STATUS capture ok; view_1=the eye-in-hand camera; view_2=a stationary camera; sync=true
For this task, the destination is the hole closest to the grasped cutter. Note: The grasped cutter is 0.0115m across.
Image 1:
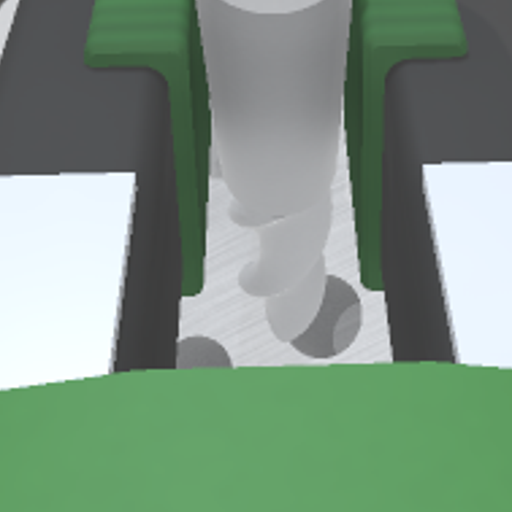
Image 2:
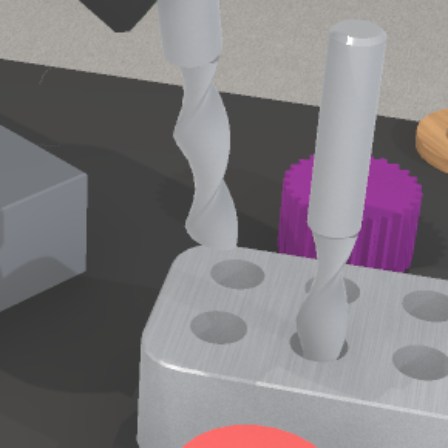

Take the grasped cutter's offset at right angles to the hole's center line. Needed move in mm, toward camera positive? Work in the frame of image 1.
-3.0 mm
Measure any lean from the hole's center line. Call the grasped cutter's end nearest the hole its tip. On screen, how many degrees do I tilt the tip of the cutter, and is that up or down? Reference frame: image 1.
12°, up
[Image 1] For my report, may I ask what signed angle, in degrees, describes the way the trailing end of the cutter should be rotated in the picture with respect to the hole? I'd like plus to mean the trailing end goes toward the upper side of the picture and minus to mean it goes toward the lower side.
-12°
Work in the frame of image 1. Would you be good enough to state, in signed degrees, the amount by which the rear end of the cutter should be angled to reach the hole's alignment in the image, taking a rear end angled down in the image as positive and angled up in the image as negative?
+12°
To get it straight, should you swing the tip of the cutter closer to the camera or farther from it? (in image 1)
closer
